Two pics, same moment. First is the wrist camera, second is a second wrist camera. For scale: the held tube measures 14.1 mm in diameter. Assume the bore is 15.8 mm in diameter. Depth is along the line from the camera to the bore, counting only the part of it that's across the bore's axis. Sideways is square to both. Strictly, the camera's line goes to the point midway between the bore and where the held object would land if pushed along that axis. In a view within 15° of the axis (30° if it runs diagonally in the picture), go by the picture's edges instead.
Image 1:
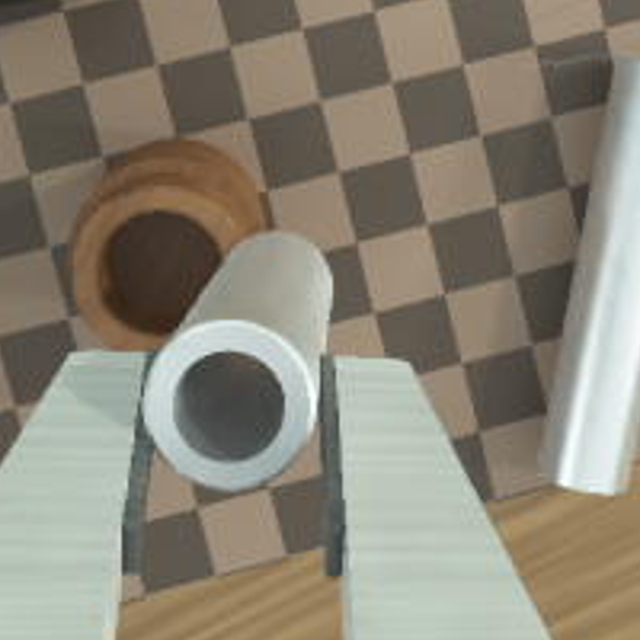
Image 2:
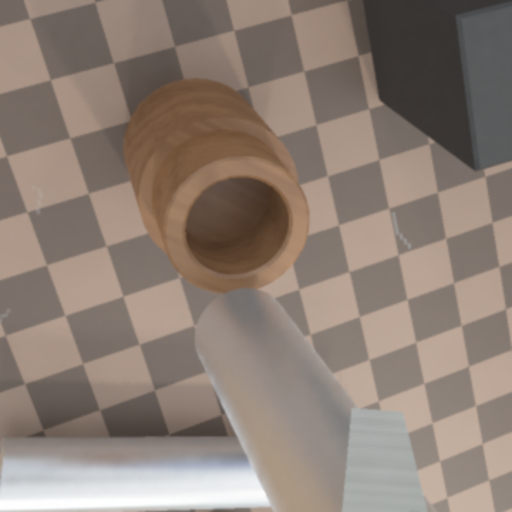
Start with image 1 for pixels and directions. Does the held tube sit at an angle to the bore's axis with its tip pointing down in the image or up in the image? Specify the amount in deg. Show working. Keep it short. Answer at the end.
Tip at (275, 288)
50 mm back along its center line: (243, 369)
If it were straight, that would be at (282, 393)
The difference has a component of 24.3 px up in the image
At about 10.82 px/mm, that's 24.3 / 10.82 = 2.2 mm
Its back end leans asin(2.2 / 50) = 3° that way, so its tip points down in the image
Final answer: 3° down
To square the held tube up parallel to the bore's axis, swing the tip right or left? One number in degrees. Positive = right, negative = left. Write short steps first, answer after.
Tip at (275, 288)
50 mm back along its center line: (243, 369)
If it were straight, that would be at (282, 393)
The difference has a component of 38.9 px left
At about 11.06 px/mm, that's 38.9 / 11.06 = 3.5 mm
Its back end leans asin(3.5 / 50) = 4° that way, so its tip points right
Final answer: -4
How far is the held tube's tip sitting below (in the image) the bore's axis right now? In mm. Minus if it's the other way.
0.8
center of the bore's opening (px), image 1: (160, 274)
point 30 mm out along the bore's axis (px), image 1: (143, 326)
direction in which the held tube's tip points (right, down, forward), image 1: [-0.02, -0.04, 1.00]
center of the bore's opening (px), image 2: (238, 227)
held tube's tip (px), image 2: (241, 332)
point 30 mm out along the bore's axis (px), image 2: (288, 320)
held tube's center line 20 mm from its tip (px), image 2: (280, 395)
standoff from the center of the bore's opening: 6.0 mm
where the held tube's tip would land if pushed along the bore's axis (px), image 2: (233, 314)
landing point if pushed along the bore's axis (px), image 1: (274, 278)
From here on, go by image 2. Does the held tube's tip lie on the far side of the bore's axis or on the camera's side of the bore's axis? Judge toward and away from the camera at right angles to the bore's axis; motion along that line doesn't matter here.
far side
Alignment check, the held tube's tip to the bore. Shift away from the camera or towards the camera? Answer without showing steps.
towards
